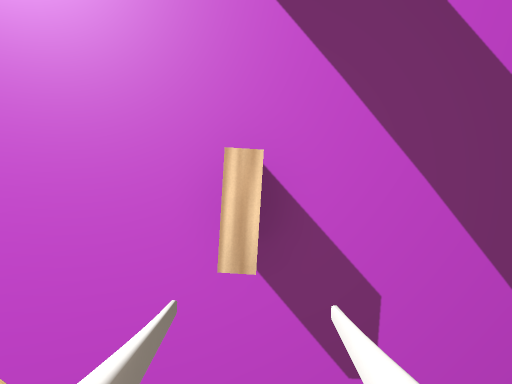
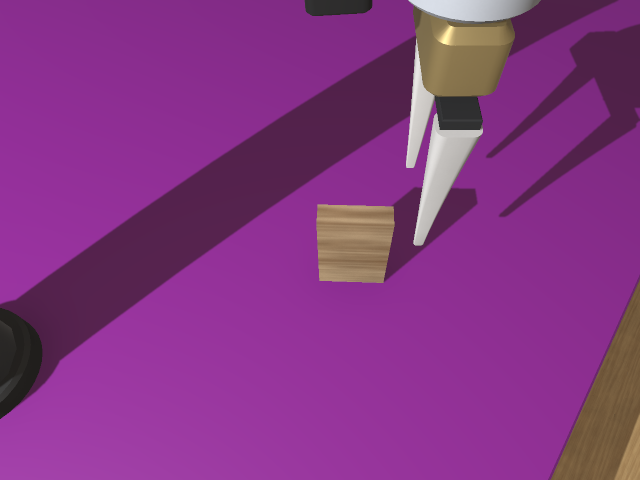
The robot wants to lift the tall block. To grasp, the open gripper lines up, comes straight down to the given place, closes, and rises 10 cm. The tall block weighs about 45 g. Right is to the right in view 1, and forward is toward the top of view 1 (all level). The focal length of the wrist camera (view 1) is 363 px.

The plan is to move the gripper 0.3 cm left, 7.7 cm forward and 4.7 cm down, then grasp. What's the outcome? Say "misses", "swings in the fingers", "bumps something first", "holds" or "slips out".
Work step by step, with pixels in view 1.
Open fingertips: (189, 135) and (307, 139)
Their height above the table: 4.2 cm
Way in: clear.
Between the pads: nothing. They close 0.6 cm to the side of it.
Answer: misses

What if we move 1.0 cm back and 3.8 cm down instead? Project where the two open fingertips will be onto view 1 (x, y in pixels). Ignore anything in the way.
(192, 300) and (315, 304)

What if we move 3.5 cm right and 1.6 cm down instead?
(261, 294) and (399, 299)

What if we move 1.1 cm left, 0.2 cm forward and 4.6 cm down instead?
(174, 274) and (292, 278)

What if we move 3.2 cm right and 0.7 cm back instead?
(253, 324) and (406, 329)

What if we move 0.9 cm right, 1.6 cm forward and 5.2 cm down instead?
(212, 244) and (326, 248)
